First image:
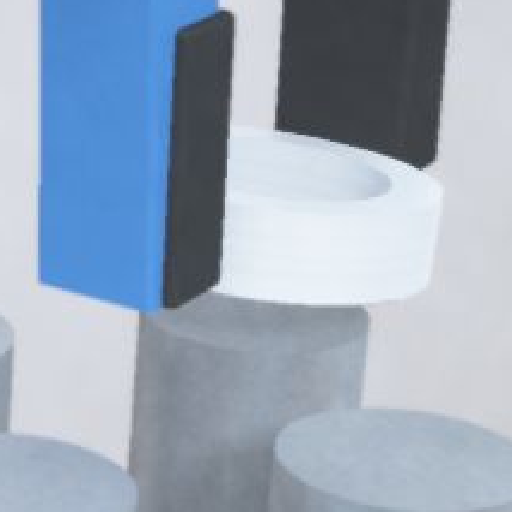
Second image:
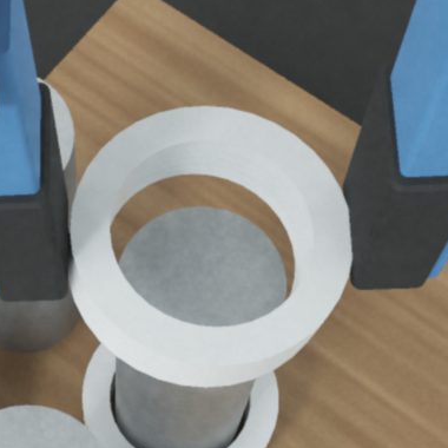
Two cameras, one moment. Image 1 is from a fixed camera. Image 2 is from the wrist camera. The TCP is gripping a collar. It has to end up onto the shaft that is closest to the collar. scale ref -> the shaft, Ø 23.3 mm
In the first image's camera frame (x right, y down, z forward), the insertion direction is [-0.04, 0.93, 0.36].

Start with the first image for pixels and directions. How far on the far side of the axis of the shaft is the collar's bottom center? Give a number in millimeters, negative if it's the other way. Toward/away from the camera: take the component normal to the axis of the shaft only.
-0.2
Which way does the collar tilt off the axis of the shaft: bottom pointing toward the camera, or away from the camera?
Toward
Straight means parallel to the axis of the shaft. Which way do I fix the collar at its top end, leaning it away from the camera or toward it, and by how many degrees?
Toward the camera, 4.5°
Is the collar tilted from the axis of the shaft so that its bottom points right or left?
Left
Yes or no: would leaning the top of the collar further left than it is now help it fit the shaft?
yes
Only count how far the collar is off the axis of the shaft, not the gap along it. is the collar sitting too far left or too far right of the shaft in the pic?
too far left
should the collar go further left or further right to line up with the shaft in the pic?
further right
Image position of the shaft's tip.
(254, 310)
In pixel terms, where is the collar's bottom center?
(251, 254)
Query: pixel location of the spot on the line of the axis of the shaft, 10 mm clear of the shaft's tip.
(263, 217)
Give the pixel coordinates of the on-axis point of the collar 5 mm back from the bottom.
(259, 206)
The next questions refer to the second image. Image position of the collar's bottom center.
(199, 260)
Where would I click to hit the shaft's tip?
(200, 282)
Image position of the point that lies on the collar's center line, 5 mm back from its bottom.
(205, 244)
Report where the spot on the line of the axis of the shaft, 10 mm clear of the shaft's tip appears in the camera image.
(206, 252)
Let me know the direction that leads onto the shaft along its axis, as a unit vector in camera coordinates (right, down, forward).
[0.09, 0.30, 0.95]
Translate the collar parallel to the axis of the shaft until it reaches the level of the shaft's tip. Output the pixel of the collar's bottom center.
(196, 278)
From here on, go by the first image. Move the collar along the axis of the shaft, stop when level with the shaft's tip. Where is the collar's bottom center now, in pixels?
(246, 310)
